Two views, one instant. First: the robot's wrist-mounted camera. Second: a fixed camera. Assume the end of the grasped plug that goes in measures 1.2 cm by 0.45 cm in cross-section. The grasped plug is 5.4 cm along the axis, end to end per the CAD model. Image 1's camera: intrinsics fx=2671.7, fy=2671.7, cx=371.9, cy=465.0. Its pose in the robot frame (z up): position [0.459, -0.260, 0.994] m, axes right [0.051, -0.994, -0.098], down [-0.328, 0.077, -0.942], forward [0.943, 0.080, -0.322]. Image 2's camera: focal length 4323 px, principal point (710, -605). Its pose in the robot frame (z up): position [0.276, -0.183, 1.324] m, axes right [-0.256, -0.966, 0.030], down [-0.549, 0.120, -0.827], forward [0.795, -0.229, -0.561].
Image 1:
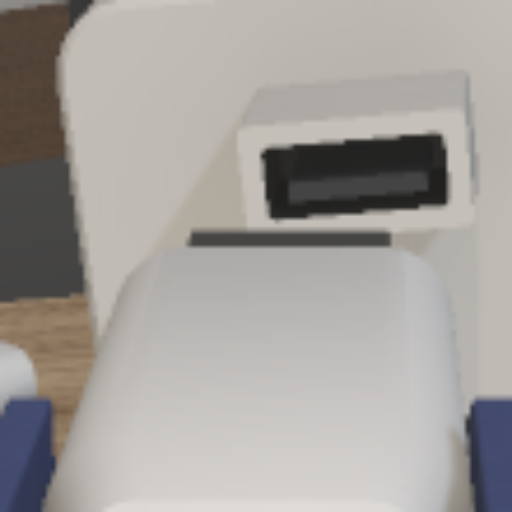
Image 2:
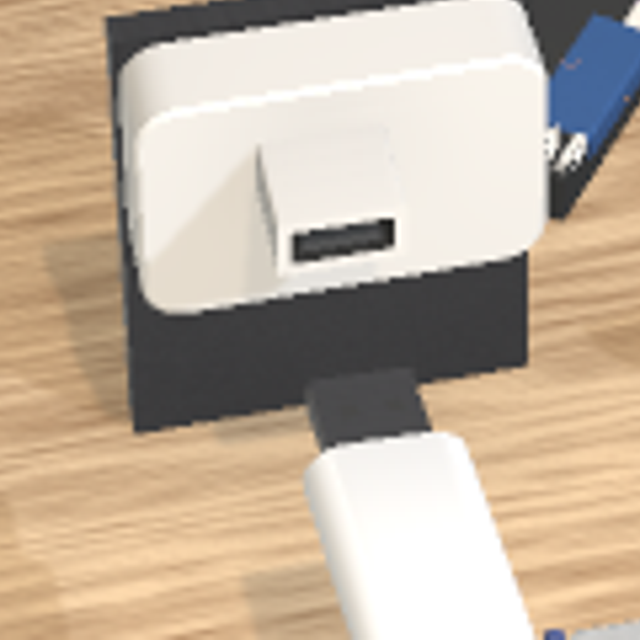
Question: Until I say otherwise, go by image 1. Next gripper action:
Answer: Tilt the grasped plug's rear end 3° left, pivoting on its tip. Turn it 6° counterclockwise, as seen from its rear end. Move the grasped plug 2.7 mm right. Then slide it straight in.
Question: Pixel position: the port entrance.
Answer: (355, 176)
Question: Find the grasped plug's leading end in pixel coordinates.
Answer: (290, 265)
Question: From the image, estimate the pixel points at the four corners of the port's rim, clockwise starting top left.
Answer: (260, 148), (444, 132), (451, 205), (268, 221)
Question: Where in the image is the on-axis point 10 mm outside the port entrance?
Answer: (347, 211)
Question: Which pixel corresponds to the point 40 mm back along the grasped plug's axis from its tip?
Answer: (265, 473)
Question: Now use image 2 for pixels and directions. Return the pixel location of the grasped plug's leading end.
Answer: (357, 386)
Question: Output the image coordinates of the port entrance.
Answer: (342, 241)
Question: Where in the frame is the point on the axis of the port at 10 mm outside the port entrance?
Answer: (359, 301)
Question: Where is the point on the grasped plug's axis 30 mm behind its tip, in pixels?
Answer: (425, 584)
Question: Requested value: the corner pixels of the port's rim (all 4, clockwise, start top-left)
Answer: (289, 234), (395, 216), (395, 247), (290, 265)
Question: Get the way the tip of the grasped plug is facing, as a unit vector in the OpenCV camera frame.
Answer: [-0.31, -0.53, 0.79]
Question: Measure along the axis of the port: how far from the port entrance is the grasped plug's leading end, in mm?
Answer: 23.0 mm
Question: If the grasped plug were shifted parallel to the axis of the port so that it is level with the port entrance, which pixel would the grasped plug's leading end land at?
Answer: (320, 244)
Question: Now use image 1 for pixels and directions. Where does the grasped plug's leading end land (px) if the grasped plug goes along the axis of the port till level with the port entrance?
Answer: (317, 178)
